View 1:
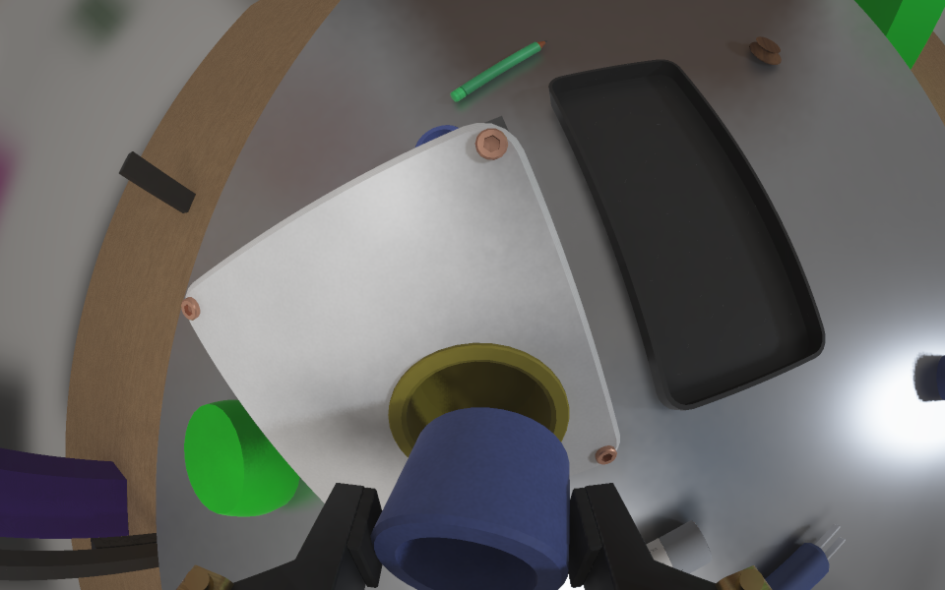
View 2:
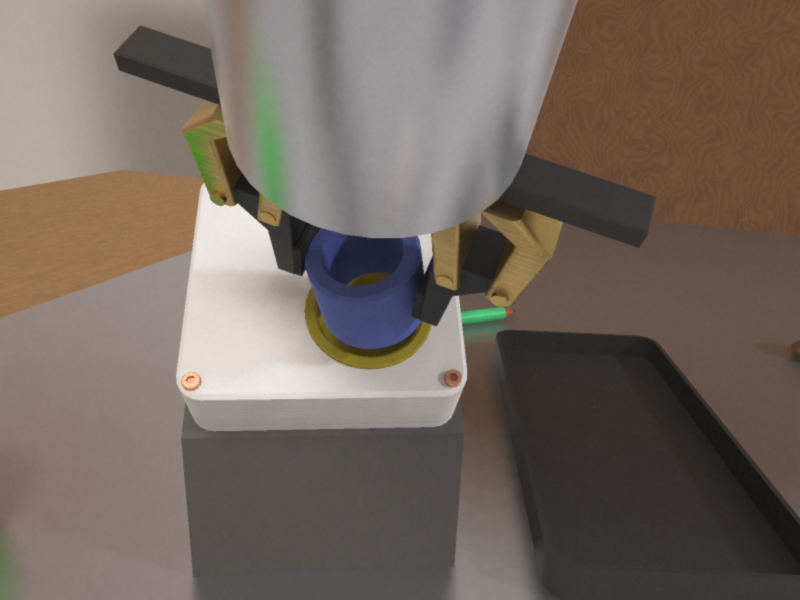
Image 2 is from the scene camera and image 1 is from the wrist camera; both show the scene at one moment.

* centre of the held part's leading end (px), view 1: (490, 467)
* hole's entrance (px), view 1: (479, 426)
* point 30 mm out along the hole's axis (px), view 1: (480, 530)
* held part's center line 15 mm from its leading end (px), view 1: (478, 521)
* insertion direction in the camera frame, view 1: [0.01, -0.33, 0.94]
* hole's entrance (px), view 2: (369, 309)
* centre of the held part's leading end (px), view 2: (374, 302)
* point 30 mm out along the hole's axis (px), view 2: (373, 259)
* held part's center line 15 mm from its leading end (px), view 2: (367, 276)
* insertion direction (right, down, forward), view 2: [-0.09, 0.51, 0.85]
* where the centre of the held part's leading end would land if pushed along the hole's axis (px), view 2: (372, 319)
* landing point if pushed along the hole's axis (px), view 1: (489, 436)

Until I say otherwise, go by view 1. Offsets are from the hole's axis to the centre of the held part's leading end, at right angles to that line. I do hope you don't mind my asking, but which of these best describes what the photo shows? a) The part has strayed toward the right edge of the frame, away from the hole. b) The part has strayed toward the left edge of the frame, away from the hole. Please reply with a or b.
a

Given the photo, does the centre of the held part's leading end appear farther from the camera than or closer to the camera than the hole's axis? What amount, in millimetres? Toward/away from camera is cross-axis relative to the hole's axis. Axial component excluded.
3 mm farther

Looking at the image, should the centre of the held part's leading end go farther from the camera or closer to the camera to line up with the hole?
closer

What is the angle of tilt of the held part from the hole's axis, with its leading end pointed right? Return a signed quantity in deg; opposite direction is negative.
11

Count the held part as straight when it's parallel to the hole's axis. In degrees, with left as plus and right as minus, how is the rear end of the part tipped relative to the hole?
+11°

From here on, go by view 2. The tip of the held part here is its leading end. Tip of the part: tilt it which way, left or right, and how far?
11° to the left

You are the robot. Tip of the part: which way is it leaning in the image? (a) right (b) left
a
